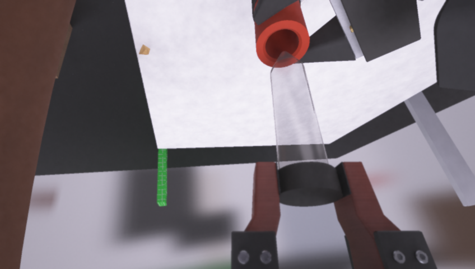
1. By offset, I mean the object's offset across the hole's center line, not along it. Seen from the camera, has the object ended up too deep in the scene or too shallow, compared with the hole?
Too deep

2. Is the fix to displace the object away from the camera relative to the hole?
No

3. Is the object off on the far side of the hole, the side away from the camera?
Yes

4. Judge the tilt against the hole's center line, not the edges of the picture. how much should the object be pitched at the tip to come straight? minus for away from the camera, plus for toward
+3.5°
